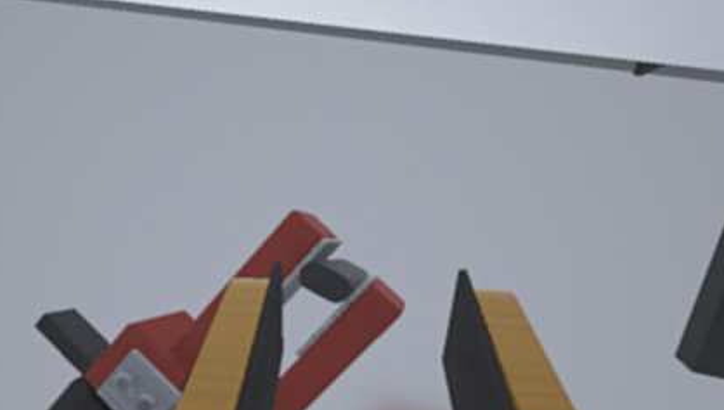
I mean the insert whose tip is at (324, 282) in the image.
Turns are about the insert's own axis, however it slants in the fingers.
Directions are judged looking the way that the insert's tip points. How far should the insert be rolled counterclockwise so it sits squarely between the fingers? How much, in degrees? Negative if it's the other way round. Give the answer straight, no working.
17
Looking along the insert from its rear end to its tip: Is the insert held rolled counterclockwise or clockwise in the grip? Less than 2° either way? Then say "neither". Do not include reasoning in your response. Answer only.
clockwise
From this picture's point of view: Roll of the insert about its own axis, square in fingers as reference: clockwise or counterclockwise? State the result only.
counterclockwise
